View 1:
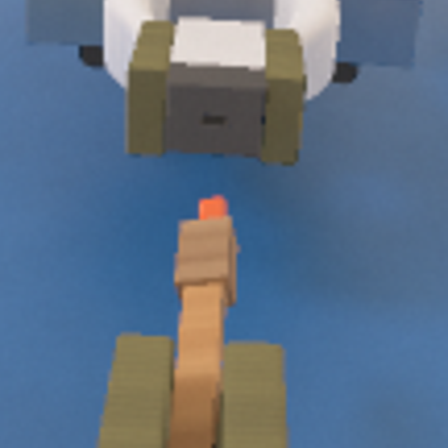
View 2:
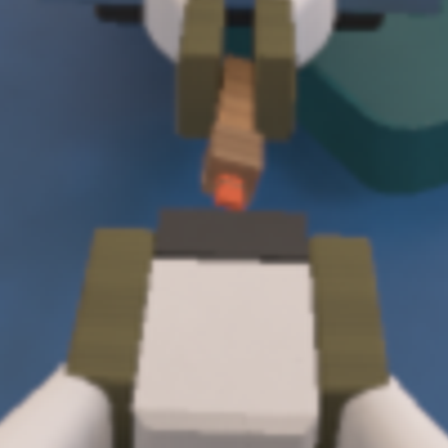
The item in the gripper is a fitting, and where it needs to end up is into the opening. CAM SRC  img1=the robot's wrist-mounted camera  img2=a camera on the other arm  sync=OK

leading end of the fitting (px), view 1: (211, 201)
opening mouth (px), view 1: (214, 120)
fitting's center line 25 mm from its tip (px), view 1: (204, 297)
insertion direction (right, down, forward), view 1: [0.05, -0.52, 0.85]
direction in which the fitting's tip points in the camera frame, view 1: [0.06, -0.64, 0.76]
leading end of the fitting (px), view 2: (229, 205)
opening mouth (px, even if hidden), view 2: (231, 253)
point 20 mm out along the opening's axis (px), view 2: (234, 174)
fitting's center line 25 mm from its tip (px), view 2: (233, 143)
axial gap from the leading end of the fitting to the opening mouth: 21 mm
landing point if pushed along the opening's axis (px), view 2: (226, 287)
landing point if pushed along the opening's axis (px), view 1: (215, 149)

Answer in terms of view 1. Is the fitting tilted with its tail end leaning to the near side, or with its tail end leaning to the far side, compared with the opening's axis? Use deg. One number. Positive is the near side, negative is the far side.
-9

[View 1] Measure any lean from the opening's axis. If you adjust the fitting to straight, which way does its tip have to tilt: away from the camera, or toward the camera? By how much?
Away from the camera, 9 degrees

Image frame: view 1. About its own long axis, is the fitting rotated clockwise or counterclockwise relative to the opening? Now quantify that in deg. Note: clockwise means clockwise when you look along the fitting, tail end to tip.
Can't tell exactly from this view: probably between 8° counterclockwise and 46° counterclockwise. I'd look again from closer, or from another side.

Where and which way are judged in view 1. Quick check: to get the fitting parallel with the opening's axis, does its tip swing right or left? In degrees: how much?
0°

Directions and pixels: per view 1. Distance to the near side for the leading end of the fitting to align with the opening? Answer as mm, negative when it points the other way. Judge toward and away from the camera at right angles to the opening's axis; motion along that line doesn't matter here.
6

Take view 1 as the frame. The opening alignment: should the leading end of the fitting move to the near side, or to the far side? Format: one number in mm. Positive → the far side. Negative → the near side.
-6
